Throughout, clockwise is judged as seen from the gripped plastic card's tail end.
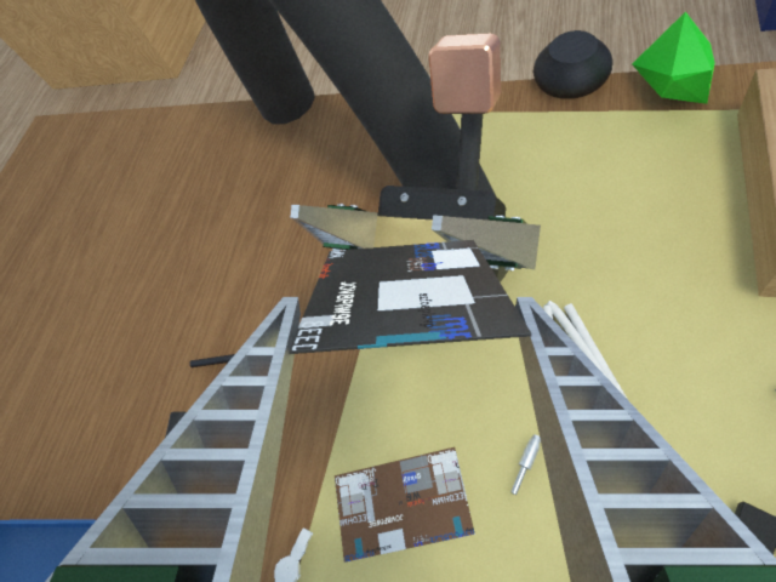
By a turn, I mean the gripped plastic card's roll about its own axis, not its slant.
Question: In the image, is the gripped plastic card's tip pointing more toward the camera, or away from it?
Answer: Away
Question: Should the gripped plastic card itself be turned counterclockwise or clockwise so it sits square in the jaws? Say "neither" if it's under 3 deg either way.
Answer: Clockwise
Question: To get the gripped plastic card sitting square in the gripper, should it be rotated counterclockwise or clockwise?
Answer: Clockwise
